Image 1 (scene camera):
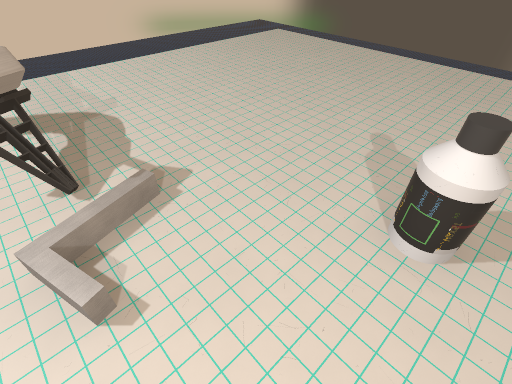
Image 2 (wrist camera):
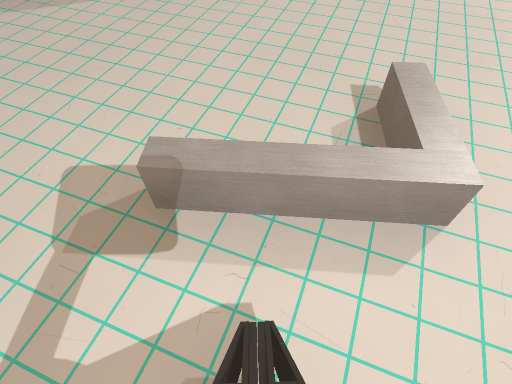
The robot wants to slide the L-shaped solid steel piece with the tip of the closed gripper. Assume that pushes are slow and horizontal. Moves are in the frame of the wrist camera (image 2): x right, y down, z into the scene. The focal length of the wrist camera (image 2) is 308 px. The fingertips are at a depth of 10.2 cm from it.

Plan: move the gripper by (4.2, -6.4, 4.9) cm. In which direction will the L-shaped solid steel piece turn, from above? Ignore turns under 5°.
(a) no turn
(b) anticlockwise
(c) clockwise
a
